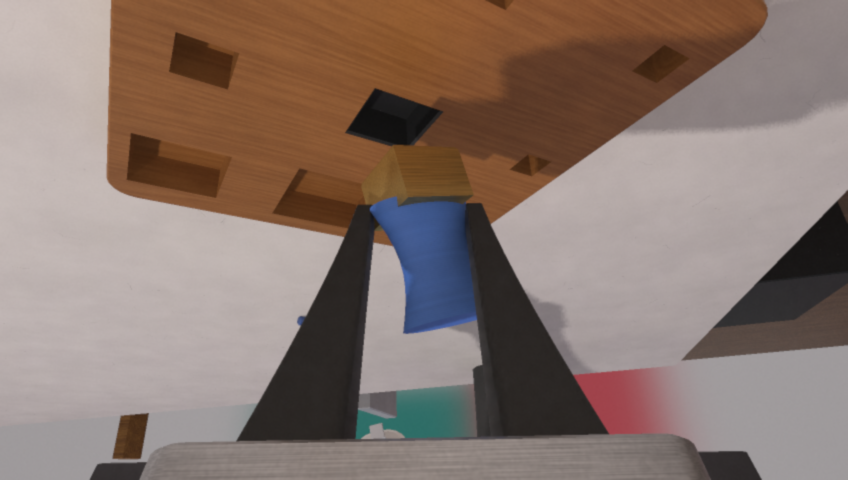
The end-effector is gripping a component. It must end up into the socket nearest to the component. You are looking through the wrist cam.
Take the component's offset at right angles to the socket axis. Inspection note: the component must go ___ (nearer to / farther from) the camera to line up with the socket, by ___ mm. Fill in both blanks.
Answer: Farther from, 6 mm
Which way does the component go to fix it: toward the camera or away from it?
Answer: Away from the camera, 6 mm.
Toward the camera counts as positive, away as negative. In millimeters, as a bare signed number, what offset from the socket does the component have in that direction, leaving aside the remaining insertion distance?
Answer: 6
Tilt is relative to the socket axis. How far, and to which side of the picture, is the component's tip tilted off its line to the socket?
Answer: 13° to the left
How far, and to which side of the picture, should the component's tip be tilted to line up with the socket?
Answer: 13° to the right
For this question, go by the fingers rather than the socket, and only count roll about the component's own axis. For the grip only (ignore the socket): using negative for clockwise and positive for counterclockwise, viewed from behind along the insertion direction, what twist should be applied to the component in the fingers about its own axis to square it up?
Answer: 30°
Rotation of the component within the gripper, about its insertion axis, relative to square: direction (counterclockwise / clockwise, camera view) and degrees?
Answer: clockwise, 30°
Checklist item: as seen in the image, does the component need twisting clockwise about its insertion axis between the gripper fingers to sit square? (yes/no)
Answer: No
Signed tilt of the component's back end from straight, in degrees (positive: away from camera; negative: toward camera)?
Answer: +7°
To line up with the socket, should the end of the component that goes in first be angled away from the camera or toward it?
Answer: away
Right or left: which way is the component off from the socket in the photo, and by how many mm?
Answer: Right, 5 mm
